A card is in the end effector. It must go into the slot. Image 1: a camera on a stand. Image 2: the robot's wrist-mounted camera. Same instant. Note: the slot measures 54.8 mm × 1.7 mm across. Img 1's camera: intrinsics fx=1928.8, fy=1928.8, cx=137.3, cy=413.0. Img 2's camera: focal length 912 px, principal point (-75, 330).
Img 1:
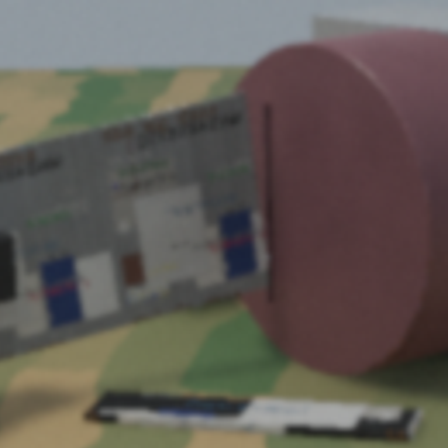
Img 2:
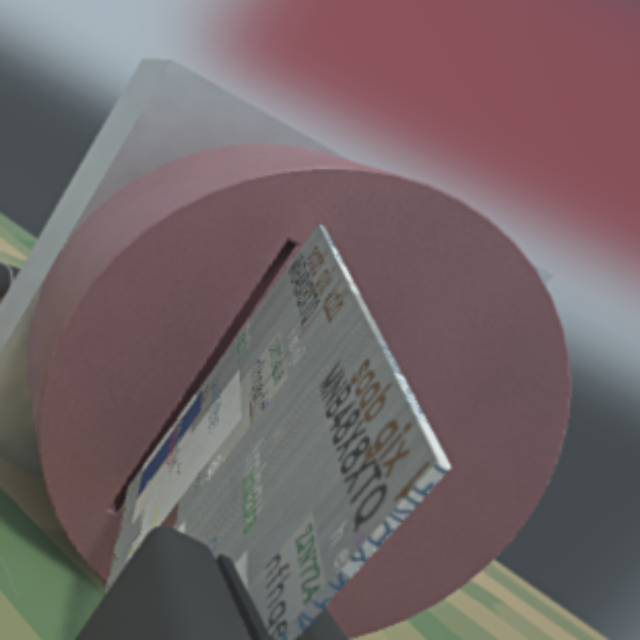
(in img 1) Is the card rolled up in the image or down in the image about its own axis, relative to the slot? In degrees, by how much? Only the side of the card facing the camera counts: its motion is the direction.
0.0 deg
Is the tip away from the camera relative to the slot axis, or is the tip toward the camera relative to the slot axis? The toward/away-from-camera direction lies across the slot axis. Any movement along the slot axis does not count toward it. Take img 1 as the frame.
Toward
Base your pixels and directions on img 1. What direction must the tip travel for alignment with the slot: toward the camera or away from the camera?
Away
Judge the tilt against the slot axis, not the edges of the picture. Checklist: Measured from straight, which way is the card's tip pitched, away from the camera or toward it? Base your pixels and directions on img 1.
The tip is pitched 13.8° toward the camera.
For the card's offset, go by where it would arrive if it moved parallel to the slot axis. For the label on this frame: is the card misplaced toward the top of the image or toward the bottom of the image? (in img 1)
Top
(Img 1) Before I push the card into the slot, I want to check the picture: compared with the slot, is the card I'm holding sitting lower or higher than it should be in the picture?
higher
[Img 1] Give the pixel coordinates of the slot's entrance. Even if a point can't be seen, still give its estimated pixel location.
(268, 206)
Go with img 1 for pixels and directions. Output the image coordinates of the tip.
(257, 190)
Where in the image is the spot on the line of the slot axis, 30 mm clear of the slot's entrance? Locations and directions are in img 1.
(178, 224)
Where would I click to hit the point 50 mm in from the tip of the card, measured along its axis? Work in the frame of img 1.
(86, 235)
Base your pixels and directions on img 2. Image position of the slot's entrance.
(198, 384)
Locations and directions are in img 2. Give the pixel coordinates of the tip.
(219, 365)
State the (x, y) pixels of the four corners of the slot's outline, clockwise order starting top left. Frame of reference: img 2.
(286, 243), (295, 248), (119, 511), (110, 506)
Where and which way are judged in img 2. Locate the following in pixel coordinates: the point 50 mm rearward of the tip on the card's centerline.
(215, 508)
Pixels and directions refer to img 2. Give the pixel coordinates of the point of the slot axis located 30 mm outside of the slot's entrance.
(248, 460)
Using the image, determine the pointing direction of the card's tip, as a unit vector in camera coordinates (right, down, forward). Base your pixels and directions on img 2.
[0.30, -0.29, 0.91]
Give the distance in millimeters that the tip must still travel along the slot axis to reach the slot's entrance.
3 mm
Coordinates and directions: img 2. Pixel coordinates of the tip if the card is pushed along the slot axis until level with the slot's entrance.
(213, 359)
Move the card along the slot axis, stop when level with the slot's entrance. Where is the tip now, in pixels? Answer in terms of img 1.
(267, 188)
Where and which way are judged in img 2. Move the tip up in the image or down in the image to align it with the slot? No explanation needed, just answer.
Down
